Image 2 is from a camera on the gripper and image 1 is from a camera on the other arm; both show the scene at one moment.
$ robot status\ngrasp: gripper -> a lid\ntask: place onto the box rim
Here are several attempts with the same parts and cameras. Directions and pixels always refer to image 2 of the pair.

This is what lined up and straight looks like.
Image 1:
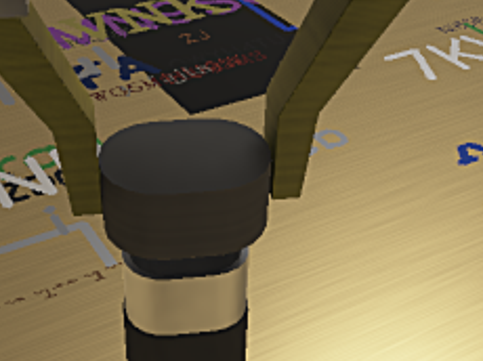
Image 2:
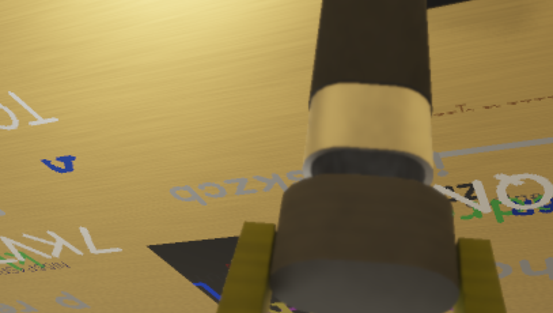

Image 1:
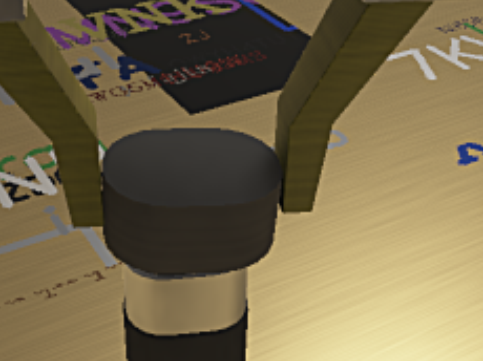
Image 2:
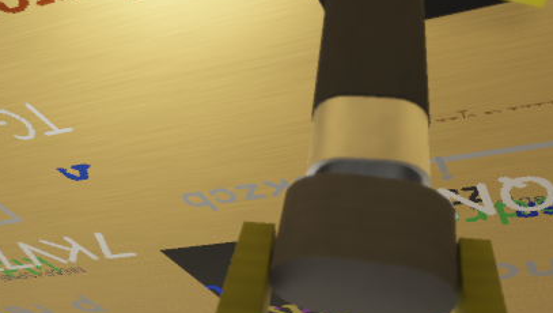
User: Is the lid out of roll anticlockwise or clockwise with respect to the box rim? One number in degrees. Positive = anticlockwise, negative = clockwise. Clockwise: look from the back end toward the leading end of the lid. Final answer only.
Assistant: -1
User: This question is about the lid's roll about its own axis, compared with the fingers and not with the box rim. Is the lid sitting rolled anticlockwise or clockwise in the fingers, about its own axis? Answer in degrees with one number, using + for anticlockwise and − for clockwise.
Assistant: 0
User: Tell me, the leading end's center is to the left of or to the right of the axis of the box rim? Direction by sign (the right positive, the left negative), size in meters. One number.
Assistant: +0.0004
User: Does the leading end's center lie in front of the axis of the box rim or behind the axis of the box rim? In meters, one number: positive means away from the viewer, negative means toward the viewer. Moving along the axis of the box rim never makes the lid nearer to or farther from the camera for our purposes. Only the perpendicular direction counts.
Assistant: -0.0067
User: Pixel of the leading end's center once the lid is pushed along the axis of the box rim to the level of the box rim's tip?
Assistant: (370, 165)

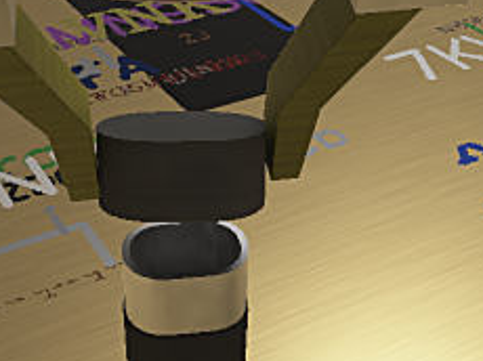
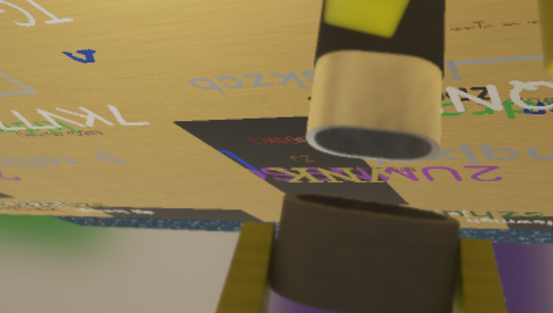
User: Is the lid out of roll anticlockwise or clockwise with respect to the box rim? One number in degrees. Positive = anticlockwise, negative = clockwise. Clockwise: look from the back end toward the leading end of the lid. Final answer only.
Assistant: -8
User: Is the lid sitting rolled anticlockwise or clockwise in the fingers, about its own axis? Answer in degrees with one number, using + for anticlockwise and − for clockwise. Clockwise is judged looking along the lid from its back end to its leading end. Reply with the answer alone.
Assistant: -7
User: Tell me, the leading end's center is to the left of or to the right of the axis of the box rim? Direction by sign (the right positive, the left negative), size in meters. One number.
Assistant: +0.0006
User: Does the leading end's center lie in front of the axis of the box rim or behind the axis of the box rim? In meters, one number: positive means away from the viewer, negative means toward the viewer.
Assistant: 0.0000
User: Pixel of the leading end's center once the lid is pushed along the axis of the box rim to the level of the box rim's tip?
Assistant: (375, 145)

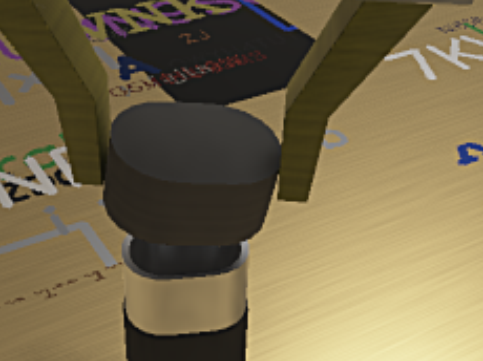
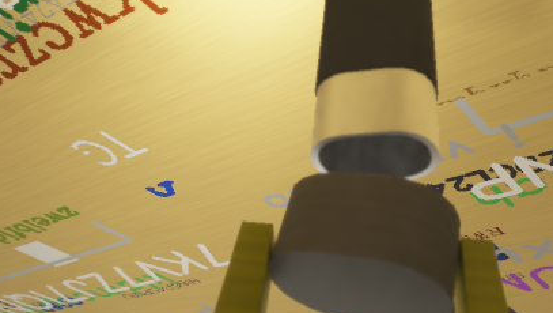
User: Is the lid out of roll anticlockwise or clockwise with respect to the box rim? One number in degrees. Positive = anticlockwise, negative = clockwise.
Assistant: +1
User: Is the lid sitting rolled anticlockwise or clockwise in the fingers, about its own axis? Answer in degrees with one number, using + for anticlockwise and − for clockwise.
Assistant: +16
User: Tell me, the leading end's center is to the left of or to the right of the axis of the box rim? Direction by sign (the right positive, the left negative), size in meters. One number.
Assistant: +0.0001
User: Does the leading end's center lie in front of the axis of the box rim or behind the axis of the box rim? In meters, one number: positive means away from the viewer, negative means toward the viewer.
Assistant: +0.0009
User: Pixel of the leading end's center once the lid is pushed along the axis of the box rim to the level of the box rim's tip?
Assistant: (375, 161)
